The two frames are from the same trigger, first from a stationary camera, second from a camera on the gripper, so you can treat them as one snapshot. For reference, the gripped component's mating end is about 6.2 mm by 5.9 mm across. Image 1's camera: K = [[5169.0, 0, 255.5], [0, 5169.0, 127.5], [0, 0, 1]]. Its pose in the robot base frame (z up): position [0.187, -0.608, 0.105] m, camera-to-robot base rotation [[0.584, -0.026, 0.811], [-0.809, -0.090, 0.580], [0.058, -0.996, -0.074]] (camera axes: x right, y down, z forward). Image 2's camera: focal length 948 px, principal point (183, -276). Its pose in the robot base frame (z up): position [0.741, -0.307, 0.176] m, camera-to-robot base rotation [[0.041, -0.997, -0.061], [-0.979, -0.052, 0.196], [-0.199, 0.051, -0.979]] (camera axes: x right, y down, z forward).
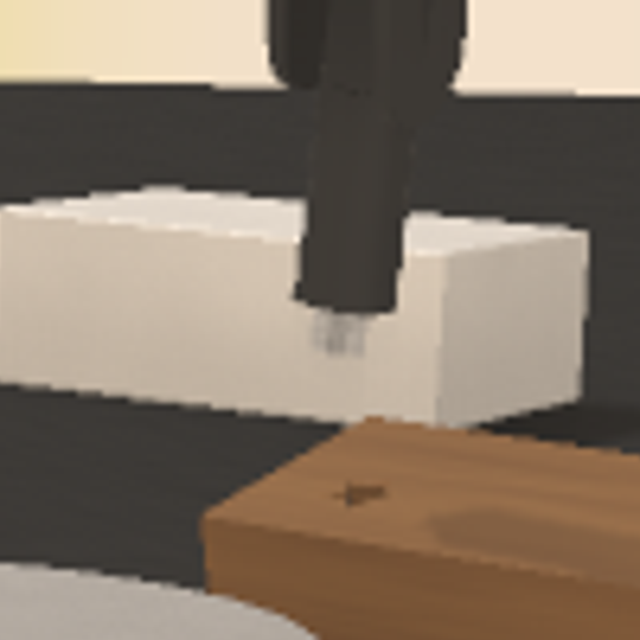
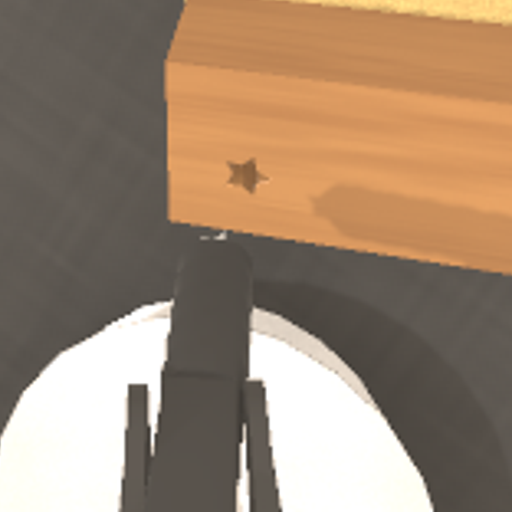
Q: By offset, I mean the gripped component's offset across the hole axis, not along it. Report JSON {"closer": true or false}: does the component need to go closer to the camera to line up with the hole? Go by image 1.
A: {"closer": true}

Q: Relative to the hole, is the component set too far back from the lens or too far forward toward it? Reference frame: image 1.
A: Too far back from the lens, 1.9 mm.

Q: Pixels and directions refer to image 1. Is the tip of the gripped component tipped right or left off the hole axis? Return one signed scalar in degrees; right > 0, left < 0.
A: -12.6

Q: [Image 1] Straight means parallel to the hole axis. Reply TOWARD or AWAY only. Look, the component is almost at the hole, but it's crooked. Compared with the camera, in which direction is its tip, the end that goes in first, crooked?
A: TOWARD

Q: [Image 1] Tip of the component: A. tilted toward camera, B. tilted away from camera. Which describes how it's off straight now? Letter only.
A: A

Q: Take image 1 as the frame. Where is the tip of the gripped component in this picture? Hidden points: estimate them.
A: (338, 351)

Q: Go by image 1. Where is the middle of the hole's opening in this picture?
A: (361, 493)

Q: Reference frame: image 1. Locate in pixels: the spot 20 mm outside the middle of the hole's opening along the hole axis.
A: (344, 323)

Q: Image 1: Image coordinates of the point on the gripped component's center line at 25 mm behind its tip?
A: (366, 129)

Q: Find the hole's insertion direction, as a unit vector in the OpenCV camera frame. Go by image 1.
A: [0.10, 0.95, 0.29]

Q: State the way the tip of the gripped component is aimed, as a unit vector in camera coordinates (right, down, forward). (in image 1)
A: [-0.12, 0.98, 0.16]

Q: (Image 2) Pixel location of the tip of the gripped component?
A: (218, 249)

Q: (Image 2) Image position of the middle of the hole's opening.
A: (245, 176)

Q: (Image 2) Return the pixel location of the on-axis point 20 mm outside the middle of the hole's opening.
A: (226, 278)

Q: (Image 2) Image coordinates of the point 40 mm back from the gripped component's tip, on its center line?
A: (195, 483)

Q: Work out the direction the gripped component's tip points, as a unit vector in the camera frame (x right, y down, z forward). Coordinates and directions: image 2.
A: [0.10, -0.09, 0.99]

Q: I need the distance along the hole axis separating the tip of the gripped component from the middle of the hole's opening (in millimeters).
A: 16.1 mm

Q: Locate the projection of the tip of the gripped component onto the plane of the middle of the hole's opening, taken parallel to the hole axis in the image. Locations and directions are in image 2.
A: (234, 170)

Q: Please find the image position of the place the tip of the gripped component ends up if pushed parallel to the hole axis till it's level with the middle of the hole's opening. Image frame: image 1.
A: (352, 488)
